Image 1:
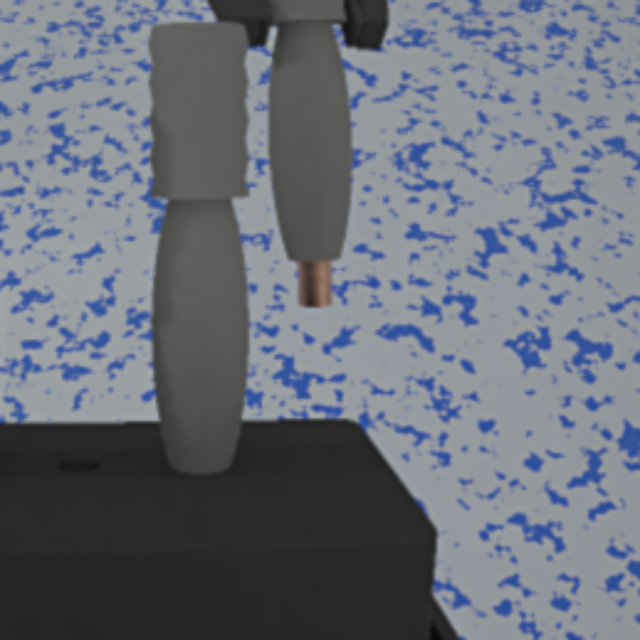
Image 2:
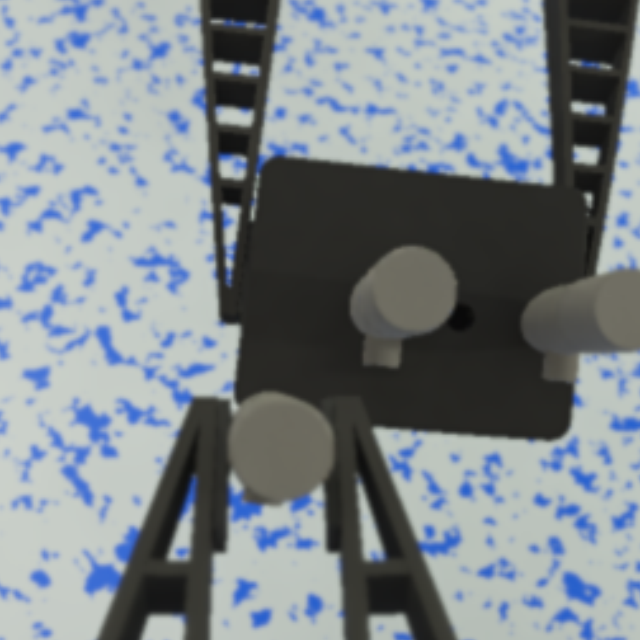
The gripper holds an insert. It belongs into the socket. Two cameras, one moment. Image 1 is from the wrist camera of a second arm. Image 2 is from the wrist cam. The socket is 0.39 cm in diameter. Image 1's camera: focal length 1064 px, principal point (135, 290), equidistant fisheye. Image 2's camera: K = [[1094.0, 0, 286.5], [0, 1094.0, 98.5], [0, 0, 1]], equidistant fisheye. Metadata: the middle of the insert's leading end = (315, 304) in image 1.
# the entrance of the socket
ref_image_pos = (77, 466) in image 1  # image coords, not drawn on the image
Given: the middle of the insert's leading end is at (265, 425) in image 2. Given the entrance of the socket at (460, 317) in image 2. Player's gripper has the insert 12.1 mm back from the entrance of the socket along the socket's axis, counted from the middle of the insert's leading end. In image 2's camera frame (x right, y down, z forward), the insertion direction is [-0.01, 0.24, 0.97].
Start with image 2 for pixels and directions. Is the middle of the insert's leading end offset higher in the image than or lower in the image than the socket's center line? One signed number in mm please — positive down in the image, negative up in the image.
+13
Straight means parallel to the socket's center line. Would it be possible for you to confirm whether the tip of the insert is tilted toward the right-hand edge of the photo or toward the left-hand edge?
It is tilted toward the left-hand edge.
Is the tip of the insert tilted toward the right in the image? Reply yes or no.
no
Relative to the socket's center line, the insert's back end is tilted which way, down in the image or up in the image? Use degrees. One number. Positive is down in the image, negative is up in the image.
-1
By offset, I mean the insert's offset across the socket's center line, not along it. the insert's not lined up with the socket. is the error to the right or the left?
to the left
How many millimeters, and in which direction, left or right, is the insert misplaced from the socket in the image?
26 mm, left
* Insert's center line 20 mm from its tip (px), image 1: (309, 113)
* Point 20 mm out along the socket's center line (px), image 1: (72, 249)
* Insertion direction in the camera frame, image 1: [0.01, 0.99, 0.15]
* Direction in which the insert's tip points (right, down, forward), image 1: [0.05, 0.99, 0.16]
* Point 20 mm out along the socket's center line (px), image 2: (488, 310)
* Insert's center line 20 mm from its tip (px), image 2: (271, 434)
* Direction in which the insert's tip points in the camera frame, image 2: [-0.05, 0.25, 0.97]
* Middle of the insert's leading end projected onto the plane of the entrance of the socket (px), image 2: (266, 420)
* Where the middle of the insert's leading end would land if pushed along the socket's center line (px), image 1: (313, 415)
